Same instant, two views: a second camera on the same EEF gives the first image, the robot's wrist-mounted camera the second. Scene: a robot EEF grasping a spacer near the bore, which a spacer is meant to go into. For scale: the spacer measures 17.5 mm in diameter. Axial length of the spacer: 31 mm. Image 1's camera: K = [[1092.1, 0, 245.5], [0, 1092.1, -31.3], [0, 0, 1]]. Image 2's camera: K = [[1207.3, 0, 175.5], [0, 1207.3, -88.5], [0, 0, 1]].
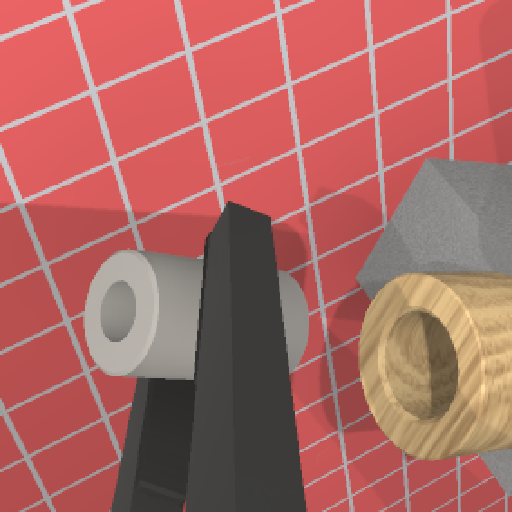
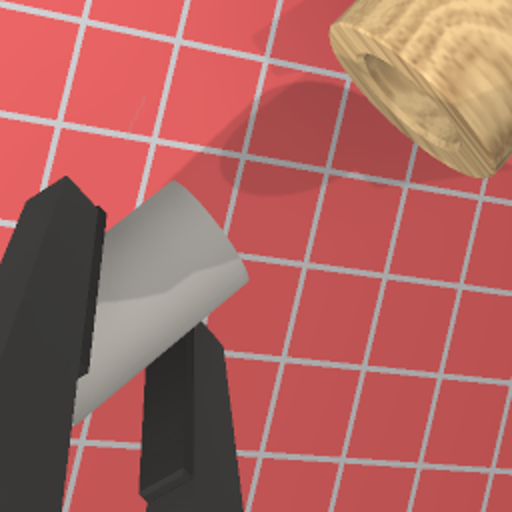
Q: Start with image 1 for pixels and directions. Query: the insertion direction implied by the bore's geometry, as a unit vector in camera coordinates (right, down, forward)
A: [0.81, 0.15, 0.57]
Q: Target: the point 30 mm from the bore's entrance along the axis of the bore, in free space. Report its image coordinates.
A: [283, 374]
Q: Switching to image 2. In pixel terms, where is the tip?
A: [208, 231]
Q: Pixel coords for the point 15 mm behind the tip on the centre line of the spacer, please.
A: [124, 299]
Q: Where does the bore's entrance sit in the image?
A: [407, 102]
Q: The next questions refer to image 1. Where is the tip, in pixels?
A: [269, 324]
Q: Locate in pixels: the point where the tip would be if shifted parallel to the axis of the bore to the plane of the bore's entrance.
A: [419, 318]
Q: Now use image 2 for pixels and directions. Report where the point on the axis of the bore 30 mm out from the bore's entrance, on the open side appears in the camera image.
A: [266, 252]
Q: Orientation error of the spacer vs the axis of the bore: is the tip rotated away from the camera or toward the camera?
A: Away
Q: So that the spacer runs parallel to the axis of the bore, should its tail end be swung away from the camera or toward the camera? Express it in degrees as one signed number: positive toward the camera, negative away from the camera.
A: -5
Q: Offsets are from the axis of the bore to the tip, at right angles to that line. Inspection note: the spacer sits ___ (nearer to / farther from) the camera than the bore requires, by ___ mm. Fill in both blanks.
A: Farther from, 1 mm
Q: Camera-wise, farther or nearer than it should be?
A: Farther
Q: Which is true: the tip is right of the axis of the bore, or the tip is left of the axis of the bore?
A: Left
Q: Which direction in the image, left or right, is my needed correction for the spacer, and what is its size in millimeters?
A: Right, 8 mm
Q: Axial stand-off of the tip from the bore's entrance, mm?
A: 34 mm
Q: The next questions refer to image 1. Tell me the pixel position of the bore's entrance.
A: [416, 364]
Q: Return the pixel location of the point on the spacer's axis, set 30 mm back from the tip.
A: [120, 311]
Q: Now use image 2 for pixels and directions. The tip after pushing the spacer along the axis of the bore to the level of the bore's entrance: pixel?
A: [367, 66]
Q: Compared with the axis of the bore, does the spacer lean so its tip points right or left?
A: Right
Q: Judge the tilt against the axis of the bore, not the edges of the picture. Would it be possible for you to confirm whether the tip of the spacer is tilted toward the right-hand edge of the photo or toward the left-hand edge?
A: It is tilted toward the right-hand edge.
